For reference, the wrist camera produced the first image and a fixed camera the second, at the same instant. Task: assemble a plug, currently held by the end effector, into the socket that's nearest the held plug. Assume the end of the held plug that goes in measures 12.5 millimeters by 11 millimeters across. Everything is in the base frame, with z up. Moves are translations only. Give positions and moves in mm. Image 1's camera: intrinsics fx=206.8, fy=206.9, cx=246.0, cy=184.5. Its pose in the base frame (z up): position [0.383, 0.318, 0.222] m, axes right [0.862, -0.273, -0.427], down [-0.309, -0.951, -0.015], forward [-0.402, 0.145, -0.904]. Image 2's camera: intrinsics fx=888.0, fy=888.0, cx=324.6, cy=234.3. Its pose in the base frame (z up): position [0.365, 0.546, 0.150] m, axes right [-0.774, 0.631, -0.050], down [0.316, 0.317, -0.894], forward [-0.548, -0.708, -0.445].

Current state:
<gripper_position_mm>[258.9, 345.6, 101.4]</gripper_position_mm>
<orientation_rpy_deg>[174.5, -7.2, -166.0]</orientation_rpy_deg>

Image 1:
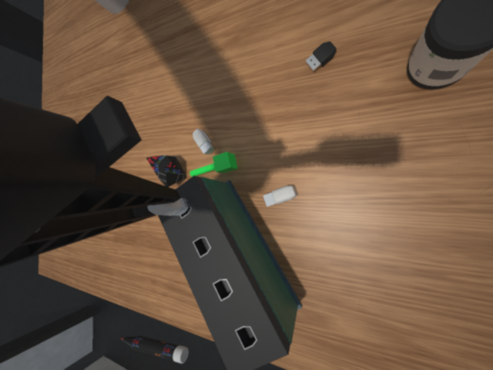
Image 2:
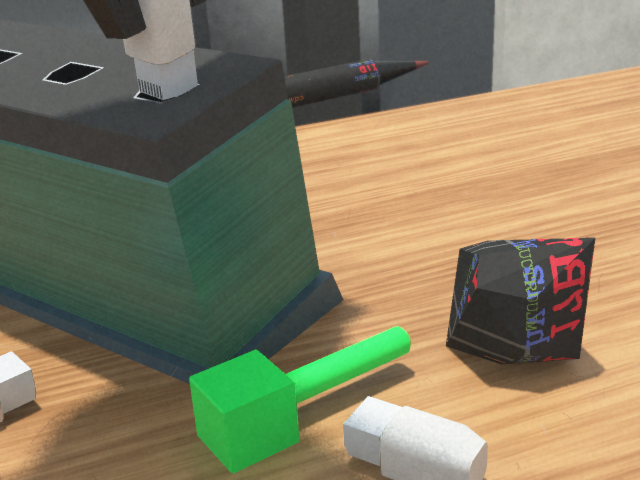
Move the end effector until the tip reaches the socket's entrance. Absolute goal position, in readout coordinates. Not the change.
[259.0, 344.2, 100.5]

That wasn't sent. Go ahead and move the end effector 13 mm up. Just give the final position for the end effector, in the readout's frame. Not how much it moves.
[258.9, 345.6, 114.4]

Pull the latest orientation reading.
[174.5, -7.2, -166.0]
